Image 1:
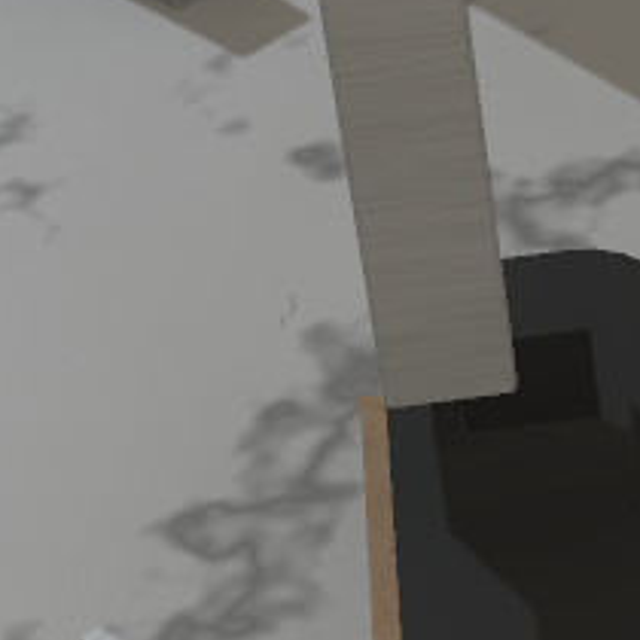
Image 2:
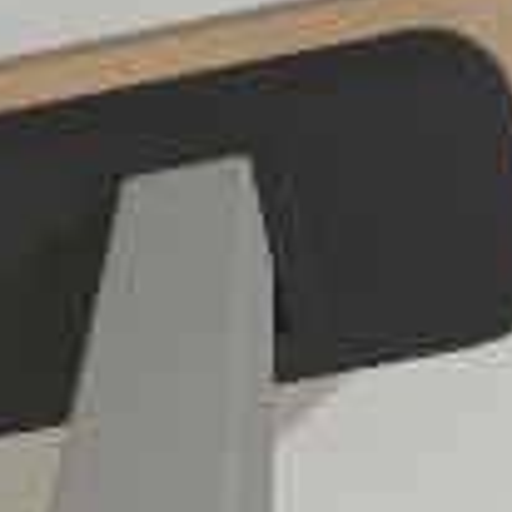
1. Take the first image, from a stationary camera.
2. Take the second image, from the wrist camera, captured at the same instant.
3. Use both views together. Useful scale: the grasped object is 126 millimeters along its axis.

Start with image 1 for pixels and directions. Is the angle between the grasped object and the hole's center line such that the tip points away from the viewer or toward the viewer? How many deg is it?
0 deg

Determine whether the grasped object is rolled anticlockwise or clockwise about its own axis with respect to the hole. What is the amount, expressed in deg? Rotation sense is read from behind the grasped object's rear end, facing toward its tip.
0 deg
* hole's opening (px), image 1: (526, 380)
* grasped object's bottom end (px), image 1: (447, 359)
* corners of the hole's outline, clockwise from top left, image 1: (452, 346), (589, 328), (603, 415), (461, 434)
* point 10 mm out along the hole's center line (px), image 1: (517, 311)
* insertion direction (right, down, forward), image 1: [0.10, 0.82, 0.56]
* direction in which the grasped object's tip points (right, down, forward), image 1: [0.10, 0.83, 0.56]
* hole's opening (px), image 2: (212, 284)
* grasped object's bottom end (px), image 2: (198, 228)
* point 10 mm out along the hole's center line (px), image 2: (209, 314)
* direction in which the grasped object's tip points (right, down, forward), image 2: [0.02, -0.29, 0.96]
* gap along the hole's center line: 4.3 mm
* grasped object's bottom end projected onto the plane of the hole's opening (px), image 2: (199, 216)
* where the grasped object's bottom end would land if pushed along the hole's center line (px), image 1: (451, 388)
